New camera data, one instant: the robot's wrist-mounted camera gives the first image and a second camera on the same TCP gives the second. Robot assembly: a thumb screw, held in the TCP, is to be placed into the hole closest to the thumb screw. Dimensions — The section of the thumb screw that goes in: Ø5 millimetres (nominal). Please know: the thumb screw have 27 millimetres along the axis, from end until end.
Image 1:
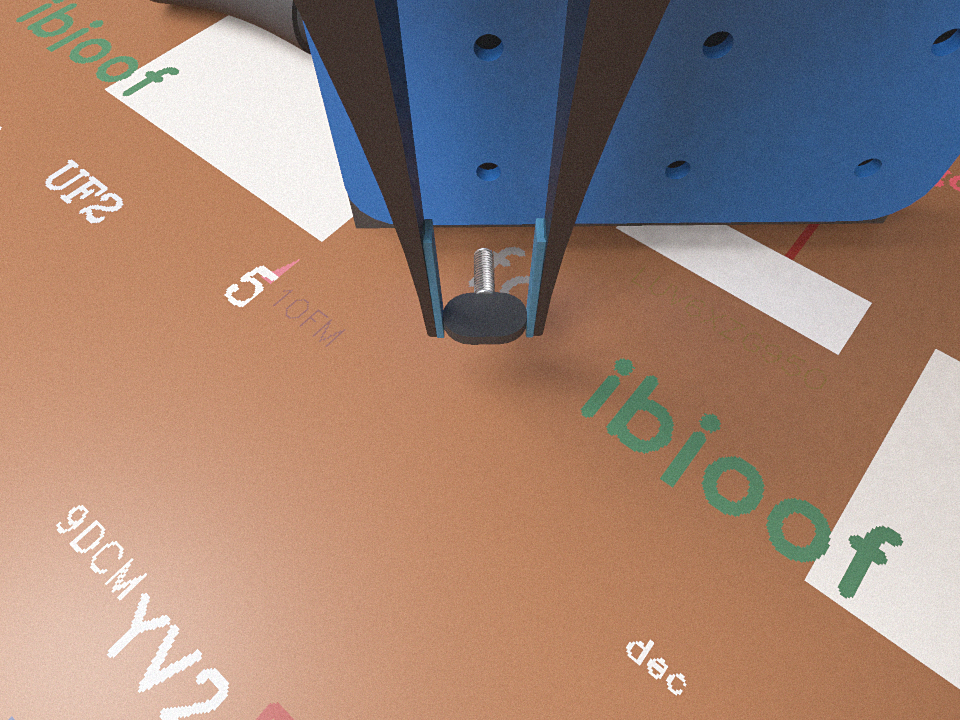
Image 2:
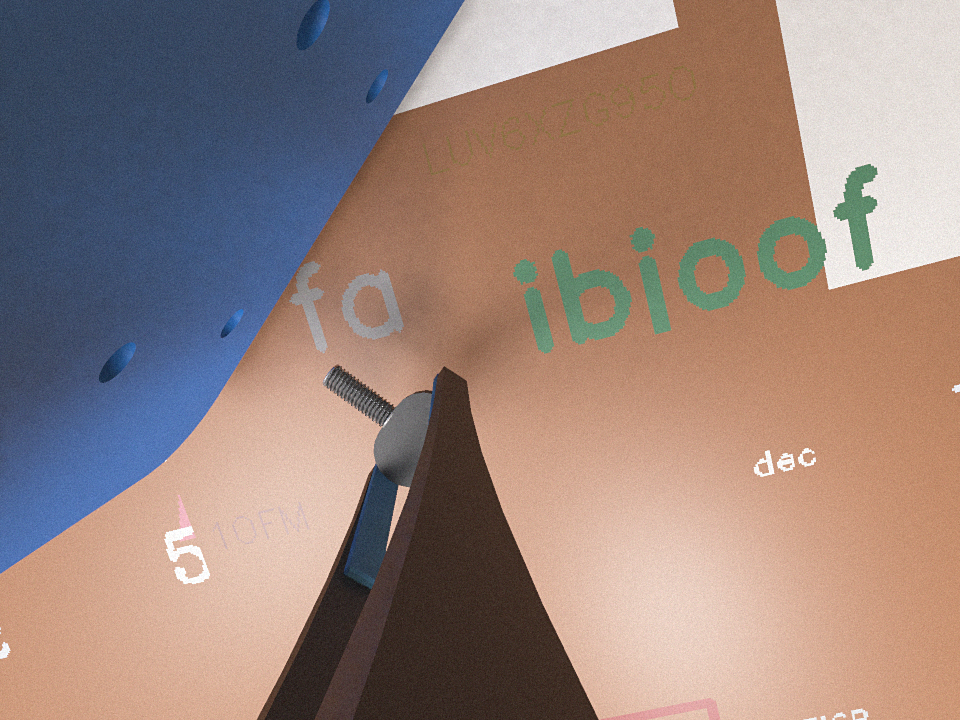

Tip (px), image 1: (483, 255)
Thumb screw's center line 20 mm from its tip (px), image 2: (417, 437)
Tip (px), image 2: (330, 374)
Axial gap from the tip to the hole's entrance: 17.3 mm
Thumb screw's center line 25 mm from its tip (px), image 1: (485, 334)
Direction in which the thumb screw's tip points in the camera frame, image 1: [-0.01, -0.79, 0.61]

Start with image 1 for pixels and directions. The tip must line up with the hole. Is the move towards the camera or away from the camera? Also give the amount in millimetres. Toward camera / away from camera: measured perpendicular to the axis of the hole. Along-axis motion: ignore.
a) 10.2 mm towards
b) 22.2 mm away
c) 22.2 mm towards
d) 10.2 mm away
a
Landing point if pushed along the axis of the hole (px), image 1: (483, 202)
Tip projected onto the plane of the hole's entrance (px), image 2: (251, 321)

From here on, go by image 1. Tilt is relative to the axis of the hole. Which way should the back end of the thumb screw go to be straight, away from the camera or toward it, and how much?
Away from the camera, 7 degrees.

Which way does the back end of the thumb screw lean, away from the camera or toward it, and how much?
Toward the camera, 7 degrees.
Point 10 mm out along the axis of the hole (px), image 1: (488, 202)

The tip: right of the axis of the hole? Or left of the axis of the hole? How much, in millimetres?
Left, 1.3 mm
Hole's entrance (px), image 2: (232, 323)
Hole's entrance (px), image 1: (488, 171)

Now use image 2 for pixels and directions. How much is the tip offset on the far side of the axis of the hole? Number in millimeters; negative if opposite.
10.0

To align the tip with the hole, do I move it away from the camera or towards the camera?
Towards
